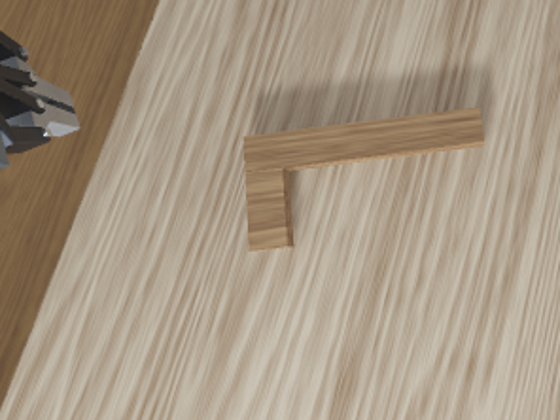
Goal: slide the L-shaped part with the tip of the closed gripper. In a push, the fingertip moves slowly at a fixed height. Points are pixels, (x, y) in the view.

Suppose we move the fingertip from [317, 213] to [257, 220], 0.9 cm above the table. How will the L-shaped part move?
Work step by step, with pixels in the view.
In the view, it goes mostly left.
The center of mass is at [343, 157].
The push's line passes below the center of mass.
Pushing left, below the center of mass, turns it clockwise.
Answer: It slides, and turns clockwise by about 10° (seen from above).
